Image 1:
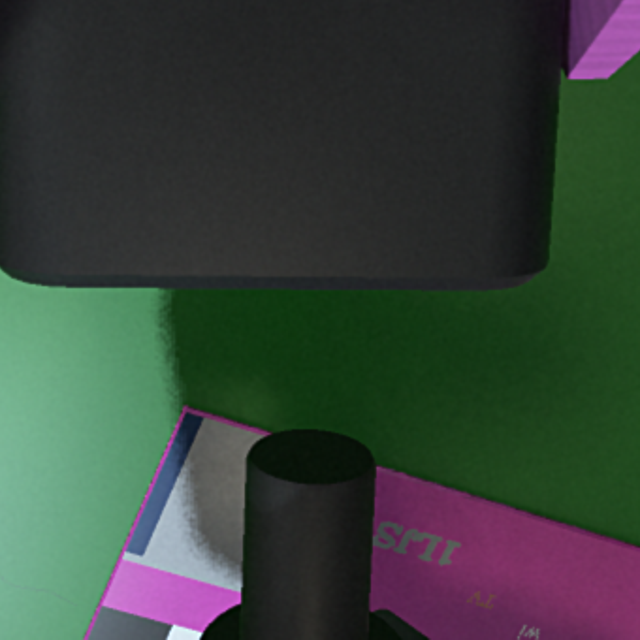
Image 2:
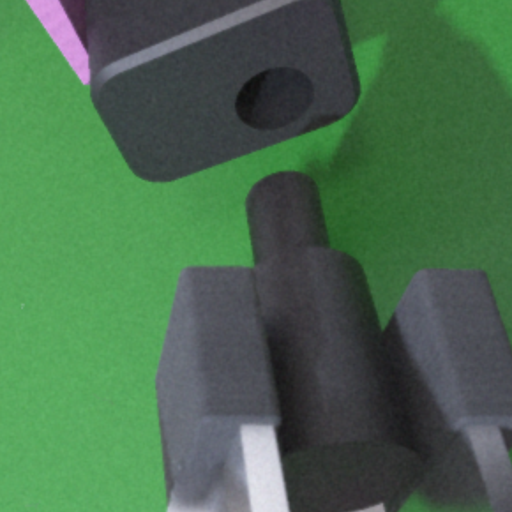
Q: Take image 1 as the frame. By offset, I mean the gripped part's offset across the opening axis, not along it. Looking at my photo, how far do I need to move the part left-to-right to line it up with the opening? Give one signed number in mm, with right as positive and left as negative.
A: +2 mm
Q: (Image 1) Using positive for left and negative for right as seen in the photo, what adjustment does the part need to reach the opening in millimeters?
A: -2 mm
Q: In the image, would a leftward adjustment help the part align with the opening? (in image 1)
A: No
